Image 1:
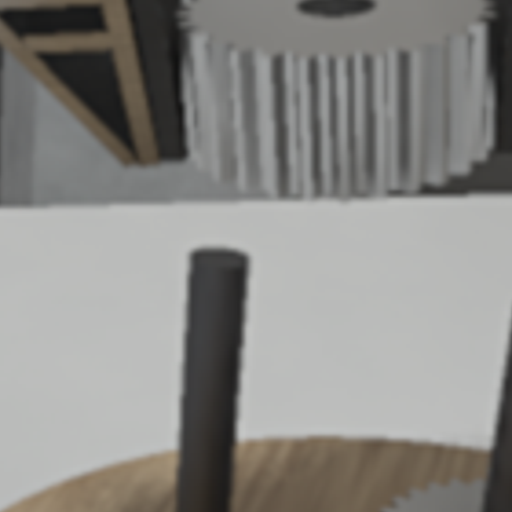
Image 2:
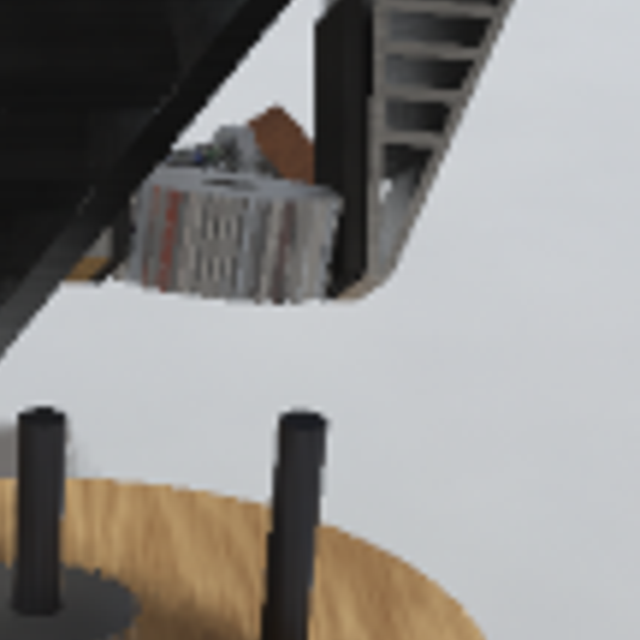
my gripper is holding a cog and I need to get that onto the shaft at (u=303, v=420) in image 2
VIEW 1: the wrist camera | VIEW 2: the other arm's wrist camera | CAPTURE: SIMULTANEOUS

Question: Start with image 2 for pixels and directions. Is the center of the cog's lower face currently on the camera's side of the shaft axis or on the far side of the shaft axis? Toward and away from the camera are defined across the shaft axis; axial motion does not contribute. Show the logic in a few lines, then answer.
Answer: Image 2: bottom at (213, 283), shaft at (303, 420)
Image 1: bottom at (339, 134), shaft at (219, 256)
Let g be the gap along the axis, d the offset away from image 2's camera, and s the offset to the right in image 2
s ≈ -11.0 mm
In image 2 it looks 14.4 mm out along the axis: 0.92 g + 0.38 d + 0.01 s = 14.4
In image 1 it looks 10.5 mm out along the axis: 0.94 g - 0.31 d + 0.12 s = 10.5
Solving: g = 14.0 mm, d = 4.3 mm
=> Far side
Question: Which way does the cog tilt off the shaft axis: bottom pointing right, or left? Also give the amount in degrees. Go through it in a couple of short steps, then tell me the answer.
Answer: Bottom at (213, 283)
10 mm back along its center line: (227, 191)
If it were straight, that would be at (219, 195)
The difference has a component of 6.8 px right
At about 9.25 px/mm, that's 6.8 / 9.25 = 0.7 mm
Its upper end leans asin(0.7 / 10) = 4° that way, so its bottom points left
=> Left, 4 degrees
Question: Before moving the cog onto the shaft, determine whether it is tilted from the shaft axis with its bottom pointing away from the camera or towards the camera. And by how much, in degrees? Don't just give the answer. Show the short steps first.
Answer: Bottom at (213, 283)
10 mm back along its center line: (227, 191)
If it were straight, that would be at (219, 195)
The difference has a component of 5.5 px away from the camera
At about 2.86 px/mm, that's 5.5 / 2.86 = 1.9 mm
Its upper end leans asin(1.9 / 10) = 11° that way, so its bottom points towards the camera
=> Towards, 11 degrees
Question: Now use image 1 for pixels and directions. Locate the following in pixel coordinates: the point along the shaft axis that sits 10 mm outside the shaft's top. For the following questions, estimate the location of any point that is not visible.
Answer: (228, 147)
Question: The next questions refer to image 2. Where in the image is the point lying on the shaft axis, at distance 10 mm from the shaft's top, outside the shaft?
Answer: (310, 334)
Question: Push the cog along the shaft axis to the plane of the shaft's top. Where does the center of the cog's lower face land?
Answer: (205, 400)
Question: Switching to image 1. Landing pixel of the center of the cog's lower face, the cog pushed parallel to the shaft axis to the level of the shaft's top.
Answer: (323, 296)
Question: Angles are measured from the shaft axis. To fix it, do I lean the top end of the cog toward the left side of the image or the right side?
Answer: Right side
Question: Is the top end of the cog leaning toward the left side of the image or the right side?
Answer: Left side
